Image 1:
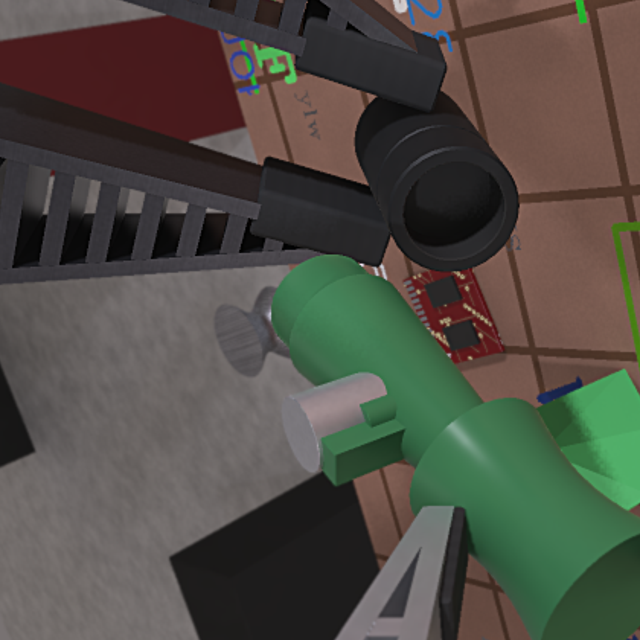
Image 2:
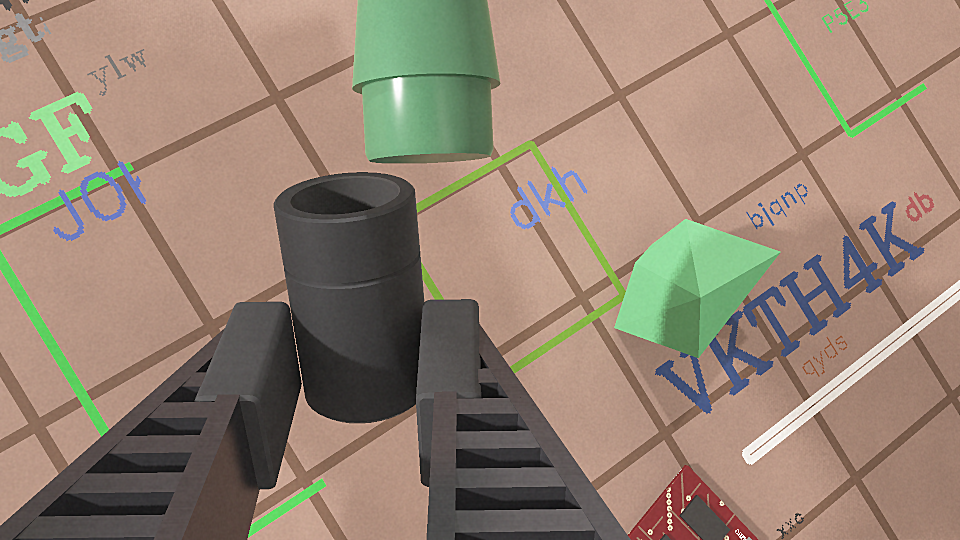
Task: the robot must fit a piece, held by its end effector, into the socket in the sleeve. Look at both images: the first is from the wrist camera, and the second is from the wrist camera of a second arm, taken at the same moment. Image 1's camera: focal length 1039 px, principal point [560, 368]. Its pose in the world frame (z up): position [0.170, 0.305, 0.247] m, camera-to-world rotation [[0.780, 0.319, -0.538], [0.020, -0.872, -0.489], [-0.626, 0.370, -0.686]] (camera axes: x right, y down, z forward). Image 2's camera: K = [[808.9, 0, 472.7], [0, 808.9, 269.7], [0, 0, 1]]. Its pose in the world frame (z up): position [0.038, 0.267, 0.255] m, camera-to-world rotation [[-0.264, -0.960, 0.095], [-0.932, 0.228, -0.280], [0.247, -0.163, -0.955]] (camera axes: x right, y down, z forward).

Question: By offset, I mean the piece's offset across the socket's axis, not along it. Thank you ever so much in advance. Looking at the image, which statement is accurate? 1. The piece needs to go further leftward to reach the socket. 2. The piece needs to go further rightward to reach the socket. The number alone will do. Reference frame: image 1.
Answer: 2
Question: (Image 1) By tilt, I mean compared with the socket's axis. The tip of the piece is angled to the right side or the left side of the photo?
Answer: It is angled to the left side.
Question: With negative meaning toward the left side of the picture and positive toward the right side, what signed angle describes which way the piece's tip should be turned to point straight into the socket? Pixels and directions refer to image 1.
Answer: +17°
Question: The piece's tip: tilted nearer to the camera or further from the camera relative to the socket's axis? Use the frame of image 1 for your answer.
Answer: Nearer
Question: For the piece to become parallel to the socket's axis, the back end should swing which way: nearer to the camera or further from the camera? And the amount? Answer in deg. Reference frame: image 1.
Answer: 14 deg nearer
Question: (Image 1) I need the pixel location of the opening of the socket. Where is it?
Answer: [455, 212]
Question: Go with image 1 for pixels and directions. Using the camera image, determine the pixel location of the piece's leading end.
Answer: [318, 299]
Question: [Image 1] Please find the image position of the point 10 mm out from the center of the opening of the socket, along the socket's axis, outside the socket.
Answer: [471, 238]
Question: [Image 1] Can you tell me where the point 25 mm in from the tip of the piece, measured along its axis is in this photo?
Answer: [413, 397]
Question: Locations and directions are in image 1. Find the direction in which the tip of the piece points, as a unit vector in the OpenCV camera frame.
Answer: [-0.61, -0.53, 0.58]
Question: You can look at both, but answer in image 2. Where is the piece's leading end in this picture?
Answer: [430, 158]
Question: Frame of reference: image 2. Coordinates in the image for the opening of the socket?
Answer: [344, 194]
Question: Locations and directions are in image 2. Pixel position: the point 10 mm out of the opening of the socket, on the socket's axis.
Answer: [336, 126]
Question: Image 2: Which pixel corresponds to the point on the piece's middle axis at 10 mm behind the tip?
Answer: [426, 73]
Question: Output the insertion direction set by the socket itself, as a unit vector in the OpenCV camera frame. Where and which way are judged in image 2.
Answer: [0.05, 0.90, 0.43]
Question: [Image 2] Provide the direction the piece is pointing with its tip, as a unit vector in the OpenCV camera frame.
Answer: [0.04, 1.00, 0.06]
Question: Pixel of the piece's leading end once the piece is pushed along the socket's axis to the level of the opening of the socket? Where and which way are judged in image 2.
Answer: [436, 240]
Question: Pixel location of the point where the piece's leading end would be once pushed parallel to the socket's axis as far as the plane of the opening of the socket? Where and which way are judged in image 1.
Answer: [309, 268]
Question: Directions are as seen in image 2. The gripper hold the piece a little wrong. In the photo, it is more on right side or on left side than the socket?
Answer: Right side
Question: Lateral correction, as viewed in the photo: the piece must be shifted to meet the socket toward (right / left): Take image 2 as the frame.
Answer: Left
